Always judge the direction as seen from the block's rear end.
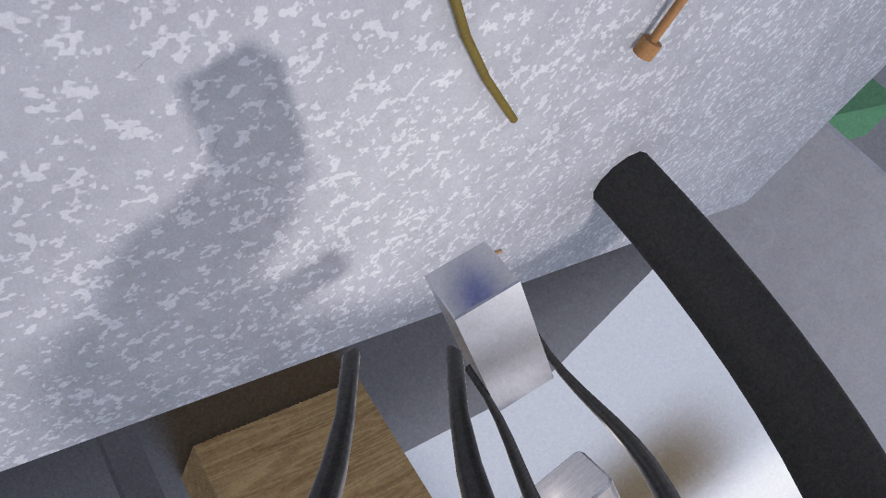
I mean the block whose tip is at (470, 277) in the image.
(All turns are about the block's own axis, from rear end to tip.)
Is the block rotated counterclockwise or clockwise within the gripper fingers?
counterclockwise
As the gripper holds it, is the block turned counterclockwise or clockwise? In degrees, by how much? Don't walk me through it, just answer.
5.3° counterclockwise
